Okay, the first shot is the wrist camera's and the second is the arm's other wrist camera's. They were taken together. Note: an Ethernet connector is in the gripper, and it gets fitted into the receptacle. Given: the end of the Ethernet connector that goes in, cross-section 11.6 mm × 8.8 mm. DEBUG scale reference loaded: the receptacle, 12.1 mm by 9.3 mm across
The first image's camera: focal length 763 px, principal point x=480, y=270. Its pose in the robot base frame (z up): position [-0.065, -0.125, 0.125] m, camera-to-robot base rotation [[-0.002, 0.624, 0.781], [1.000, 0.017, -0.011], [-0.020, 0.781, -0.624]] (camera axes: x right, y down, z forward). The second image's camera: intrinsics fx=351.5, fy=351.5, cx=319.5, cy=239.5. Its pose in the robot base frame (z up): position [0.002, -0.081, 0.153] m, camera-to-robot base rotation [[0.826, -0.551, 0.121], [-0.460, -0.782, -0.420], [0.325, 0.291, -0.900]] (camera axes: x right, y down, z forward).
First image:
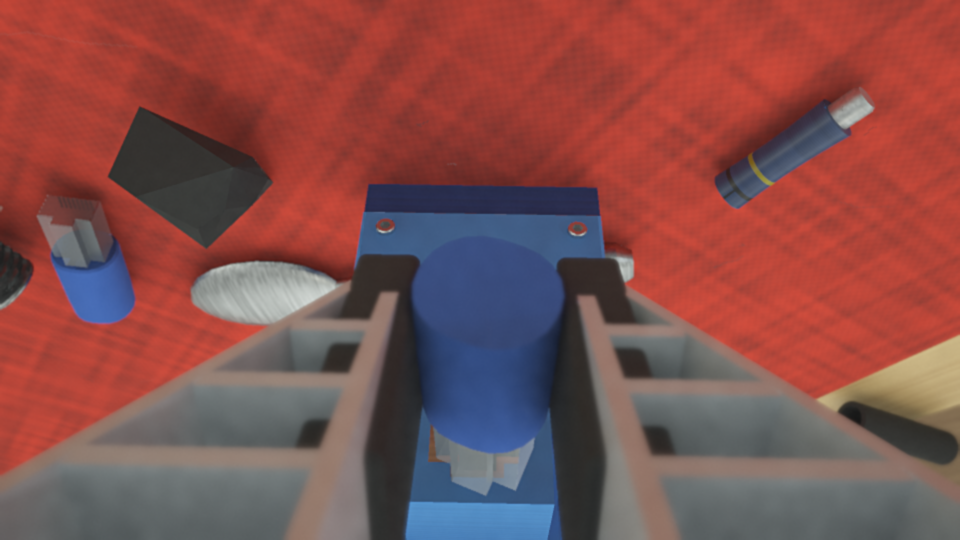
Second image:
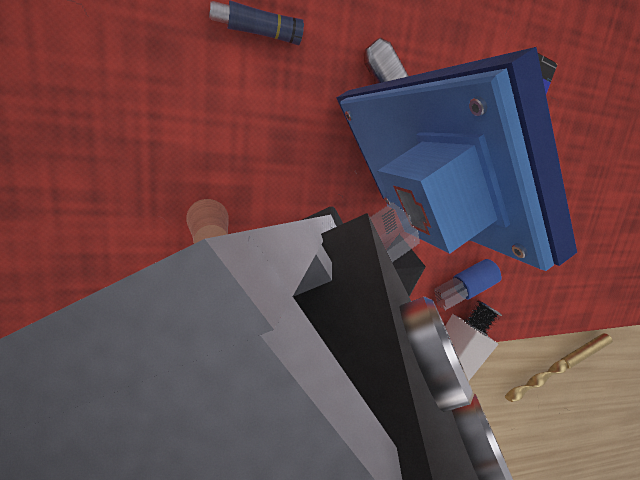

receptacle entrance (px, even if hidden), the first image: x=478, y=433
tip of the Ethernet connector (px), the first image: x=485, y=453
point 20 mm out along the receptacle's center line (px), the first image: x=478, y=362
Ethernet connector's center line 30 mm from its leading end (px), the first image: x=487, y=331
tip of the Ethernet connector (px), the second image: x=404, y=224
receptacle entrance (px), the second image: x=411, y=210
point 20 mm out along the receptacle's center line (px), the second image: x=351, y=251
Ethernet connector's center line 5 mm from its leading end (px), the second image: x=388, y=235
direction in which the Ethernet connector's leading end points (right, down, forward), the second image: [0.83, -0.55, 0.12]
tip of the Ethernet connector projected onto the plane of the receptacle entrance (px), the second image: x=423, y=211
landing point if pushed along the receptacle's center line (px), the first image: x=484, y=471
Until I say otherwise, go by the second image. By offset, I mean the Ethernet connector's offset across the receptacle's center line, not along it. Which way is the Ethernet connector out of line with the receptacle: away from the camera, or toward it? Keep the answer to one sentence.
It is out of line toward the camera.
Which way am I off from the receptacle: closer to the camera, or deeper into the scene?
Closer to the camera.
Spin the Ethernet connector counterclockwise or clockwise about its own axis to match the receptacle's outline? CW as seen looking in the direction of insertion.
counterclockwise
